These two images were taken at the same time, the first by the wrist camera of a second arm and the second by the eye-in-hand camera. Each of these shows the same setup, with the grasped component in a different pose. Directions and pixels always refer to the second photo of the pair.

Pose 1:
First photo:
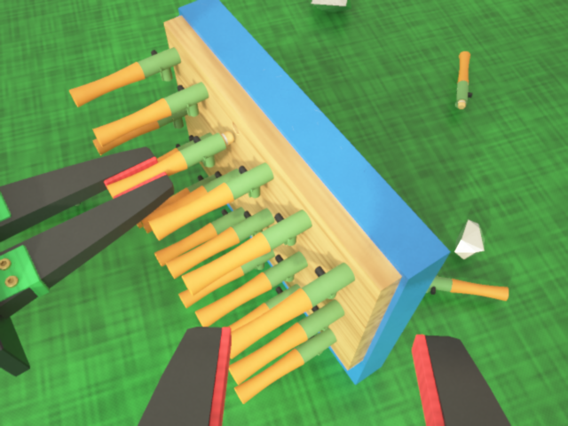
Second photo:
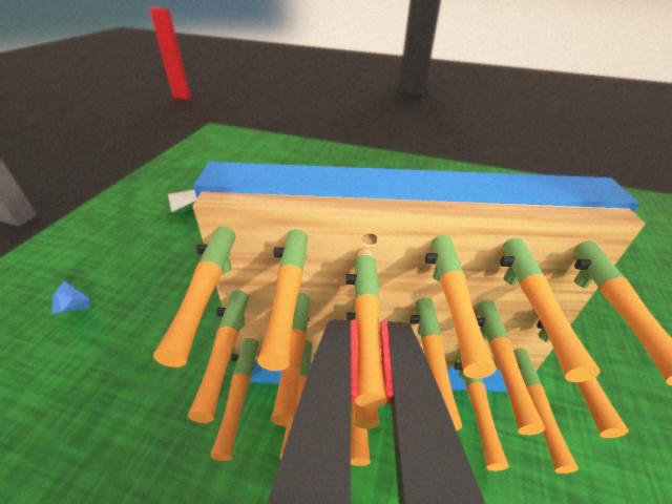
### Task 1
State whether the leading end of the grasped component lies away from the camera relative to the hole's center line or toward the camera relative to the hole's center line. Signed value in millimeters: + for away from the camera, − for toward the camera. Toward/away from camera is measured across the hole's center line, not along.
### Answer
5.2
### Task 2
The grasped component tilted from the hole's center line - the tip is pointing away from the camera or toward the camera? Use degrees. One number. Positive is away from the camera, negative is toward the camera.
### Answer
0
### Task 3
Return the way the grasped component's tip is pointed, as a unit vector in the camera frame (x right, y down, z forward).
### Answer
[0.02, -0.64, 0.76]

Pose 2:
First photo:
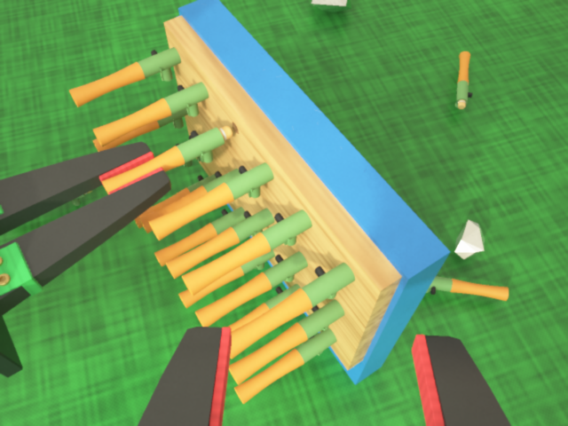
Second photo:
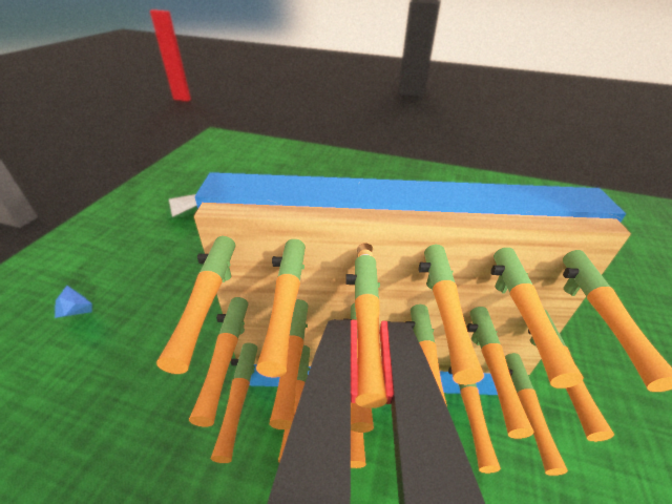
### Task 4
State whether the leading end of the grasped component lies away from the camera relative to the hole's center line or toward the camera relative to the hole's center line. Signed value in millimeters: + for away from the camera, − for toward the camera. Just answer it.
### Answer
0.0
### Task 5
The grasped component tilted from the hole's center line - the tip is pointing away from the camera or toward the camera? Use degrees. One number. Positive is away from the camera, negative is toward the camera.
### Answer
0
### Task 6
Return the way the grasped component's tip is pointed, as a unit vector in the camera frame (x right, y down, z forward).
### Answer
[0.02, -0.64, 0.77]
